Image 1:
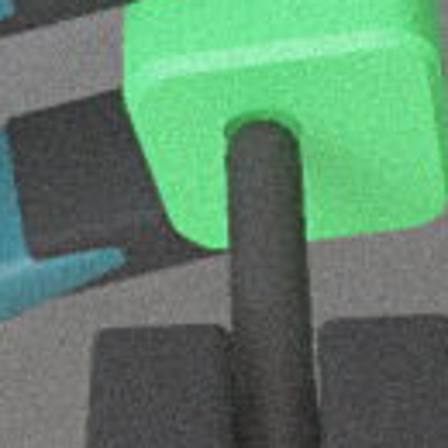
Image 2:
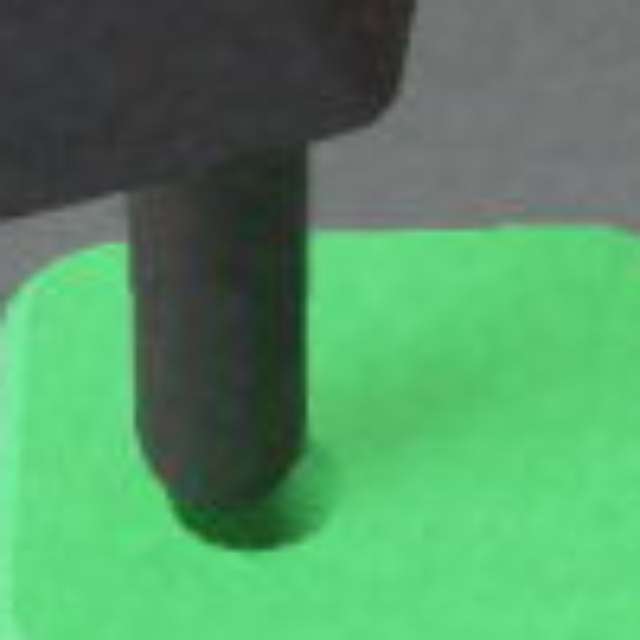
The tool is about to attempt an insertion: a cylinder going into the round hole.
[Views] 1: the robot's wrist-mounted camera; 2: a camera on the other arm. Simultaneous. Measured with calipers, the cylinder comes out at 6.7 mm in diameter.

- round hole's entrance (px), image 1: [262, 132]
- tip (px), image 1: [261, 125]
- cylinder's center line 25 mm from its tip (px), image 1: [274, 381]
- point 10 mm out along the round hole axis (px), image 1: [266, 227]
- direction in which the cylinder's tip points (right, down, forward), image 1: [-0.04, -0.90, 0.44]
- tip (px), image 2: [222, 484]
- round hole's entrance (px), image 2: [255, 488]
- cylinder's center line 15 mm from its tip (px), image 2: [217, 194]
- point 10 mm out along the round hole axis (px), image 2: [243, 301]
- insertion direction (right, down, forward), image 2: [0.03, 0.66, 0.75]
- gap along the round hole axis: 0.2 mm
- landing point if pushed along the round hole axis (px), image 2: [222, 487]
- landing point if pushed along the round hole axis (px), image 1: [261, 123]
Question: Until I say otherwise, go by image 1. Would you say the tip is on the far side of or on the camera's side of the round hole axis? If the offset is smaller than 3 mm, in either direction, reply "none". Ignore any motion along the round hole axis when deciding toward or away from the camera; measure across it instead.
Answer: none
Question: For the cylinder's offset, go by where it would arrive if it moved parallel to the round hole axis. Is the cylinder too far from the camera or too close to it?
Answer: Too close to the camera, by 1.3 mm.
